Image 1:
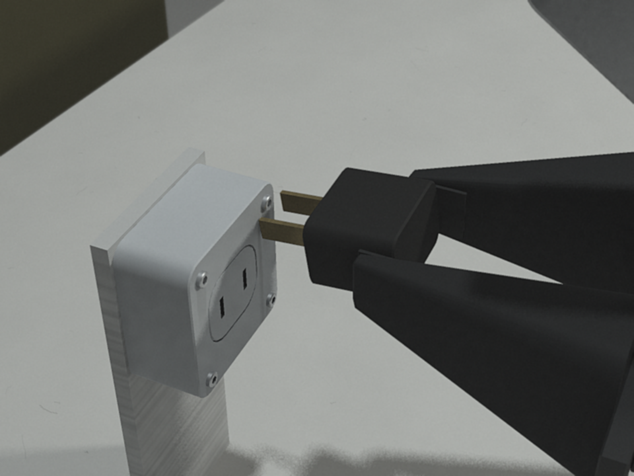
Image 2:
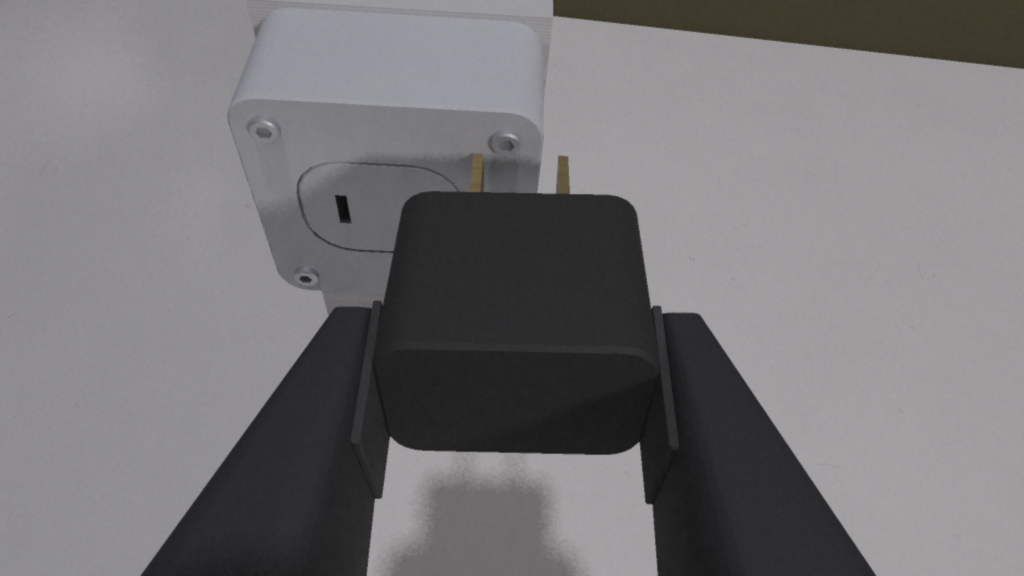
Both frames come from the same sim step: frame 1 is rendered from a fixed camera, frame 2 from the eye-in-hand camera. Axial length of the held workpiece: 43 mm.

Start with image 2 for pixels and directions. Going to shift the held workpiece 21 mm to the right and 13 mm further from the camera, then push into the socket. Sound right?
Not yet. That move goes the wrong way. Swing the held workpiece's rear end 6 degrees further from the camera, pivoting on its leading end. Twist it 3 degrees clockwise, as seen from its rear end. Move the held workpiece 21 mm to the left and 13 mm further from the camera. Then guide it straight in.

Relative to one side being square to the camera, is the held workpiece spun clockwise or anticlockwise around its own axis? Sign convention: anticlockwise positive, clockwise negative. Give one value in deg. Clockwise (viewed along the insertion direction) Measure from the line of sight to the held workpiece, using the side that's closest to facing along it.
0

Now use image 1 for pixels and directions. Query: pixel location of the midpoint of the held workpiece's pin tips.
(271, 213)

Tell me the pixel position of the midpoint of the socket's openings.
(233, 293)

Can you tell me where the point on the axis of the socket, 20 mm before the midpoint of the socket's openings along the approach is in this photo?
(301, 314)

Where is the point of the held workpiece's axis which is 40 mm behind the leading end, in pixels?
(406, 238)

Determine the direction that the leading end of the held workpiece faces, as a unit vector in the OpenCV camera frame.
[-0.90, -0.17, 0.41]

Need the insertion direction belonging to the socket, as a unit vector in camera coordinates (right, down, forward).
[-0.91, -0.26, 0.33]

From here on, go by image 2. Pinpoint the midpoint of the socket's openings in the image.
(382, 211)

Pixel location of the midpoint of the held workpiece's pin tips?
(520, 170)

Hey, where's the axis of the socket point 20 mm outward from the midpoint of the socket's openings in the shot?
(364, 310)

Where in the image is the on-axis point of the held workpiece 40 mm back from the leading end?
(515, 384)

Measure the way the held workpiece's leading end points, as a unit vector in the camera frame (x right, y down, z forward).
[0.02, -0.73, 0.69]

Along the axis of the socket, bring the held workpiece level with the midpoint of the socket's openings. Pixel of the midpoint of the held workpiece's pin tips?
(520, 168)

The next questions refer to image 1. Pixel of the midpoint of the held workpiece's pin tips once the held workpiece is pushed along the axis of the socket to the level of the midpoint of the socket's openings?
(269, 213)

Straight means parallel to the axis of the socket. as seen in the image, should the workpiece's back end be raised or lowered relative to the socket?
it should be lowered.

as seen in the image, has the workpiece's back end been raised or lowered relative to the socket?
it's been raised.

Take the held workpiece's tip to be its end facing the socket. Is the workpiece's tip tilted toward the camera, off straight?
No.
